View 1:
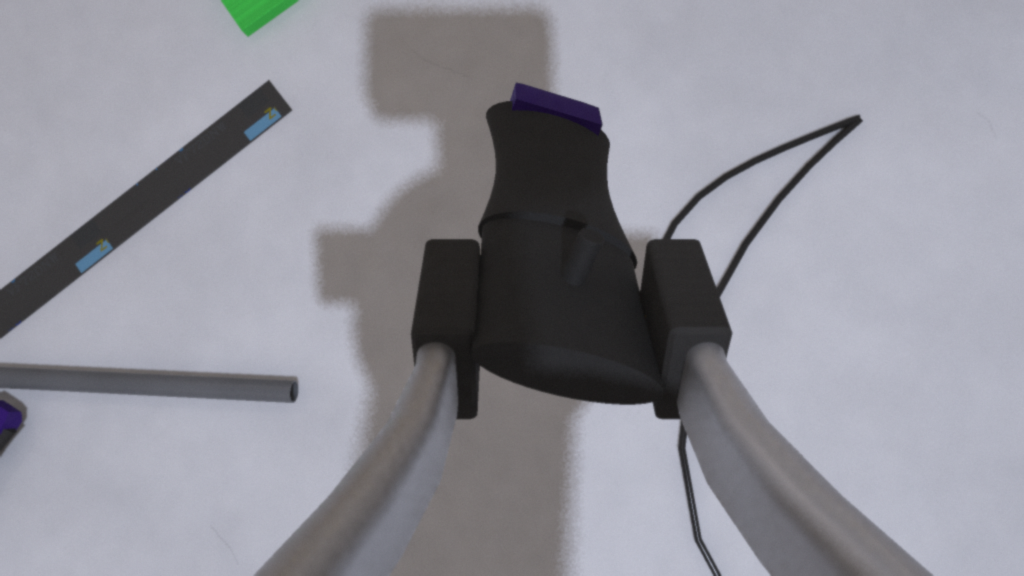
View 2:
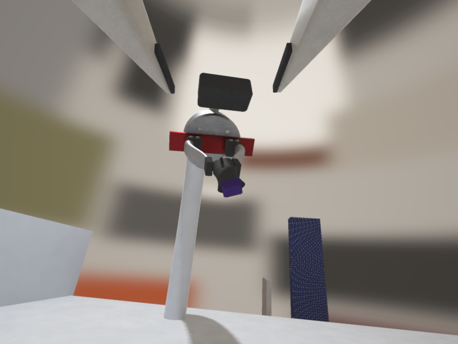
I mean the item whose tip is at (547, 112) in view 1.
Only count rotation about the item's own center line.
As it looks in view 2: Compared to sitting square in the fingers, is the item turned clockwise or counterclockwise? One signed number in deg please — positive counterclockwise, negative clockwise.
17
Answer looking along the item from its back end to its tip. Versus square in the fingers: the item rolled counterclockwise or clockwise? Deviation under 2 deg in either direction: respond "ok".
clockwise
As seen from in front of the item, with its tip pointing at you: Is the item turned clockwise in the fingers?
no
